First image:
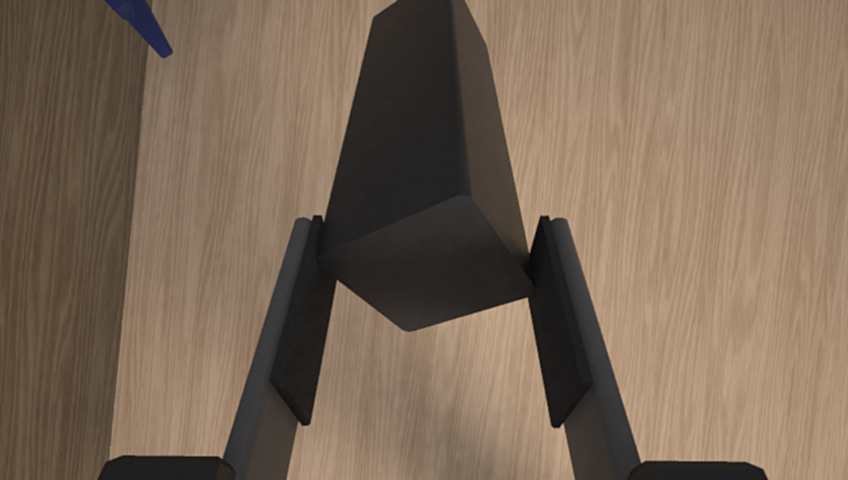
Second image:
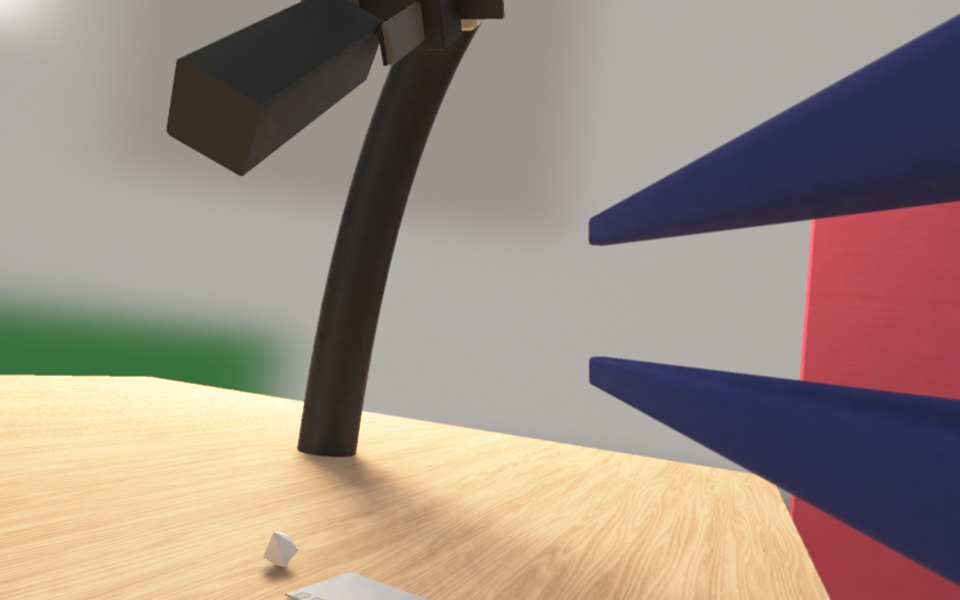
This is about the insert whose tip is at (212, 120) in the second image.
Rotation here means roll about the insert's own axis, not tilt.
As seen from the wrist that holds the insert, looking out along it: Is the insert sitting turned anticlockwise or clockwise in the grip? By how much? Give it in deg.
30.9 deg anticlockwise
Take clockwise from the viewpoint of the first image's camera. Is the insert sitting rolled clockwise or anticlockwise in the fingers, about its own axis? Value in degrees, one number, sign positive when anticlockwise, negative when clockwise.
30.9
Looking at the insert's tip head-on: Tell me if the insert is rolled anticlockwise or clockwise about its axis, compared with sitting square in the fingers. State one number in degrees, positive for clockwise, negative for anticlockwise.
30.9
